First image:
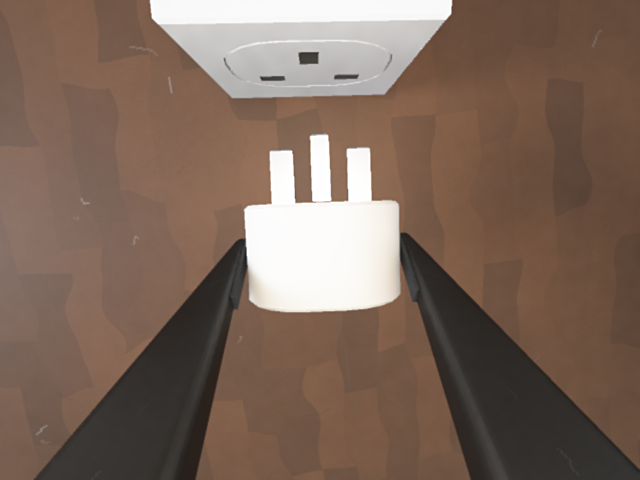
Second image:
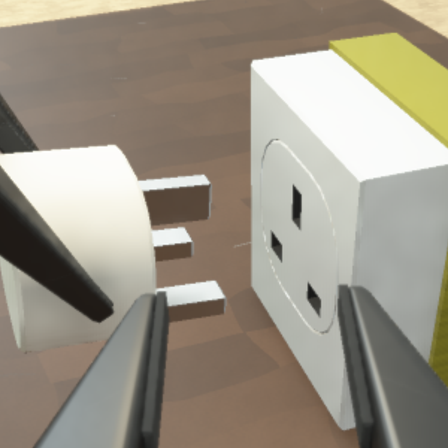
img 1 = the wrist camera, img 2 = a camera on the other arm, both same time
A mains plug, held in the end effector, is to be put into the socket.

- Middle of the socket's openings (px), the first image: [309, 67]
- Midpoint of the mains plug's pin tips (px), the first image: [319, 143]
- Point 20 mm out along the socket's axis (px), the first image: [312, 143]
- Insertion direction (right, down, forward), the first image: [-0.03, -0.99, -0.17]
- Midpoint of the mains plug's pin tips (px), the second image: [207, 229]
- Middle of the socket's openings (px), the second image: [295, 236]
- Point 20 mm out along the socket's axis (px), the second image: [209, 254]
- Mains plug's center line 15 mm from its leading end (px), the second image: [135, 237]
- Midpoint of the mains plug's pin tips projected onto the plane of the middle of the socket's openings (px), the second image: [300, 211]
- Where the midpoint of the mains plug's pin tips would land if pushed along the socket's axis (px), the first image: [316, 57]
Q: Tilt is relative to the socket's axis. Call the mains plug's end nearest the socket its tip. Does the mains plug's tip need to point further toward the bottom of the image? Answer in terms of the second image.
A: No
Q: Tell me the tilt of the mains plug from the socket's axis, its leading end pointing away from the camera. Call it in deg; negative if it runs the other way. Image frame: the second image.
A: +3
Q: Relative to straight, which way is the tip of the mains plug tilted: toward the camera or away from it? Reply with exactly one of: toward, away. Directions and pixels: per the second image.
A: away
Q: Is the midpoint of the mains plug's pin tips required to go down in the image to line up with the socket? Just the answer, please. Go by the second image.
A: Yes
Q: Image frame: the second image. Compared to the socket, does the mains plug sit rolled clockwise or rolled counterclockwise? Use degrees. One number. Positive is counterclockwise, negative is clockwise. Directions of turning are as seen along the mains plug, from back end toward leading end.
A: +1
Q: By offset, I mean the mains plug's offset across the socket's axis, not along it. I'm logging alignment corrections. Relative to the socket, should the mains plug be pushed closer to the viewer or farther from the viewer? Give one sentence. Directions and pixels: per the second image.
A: It should be pushed farther from the viewer.
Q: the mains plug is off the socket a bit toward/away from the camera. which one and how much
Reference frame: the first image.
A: toward, 7.7 mm
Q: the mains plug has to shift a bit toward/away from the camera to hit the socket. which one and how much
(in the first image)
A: away, 7.7 mm
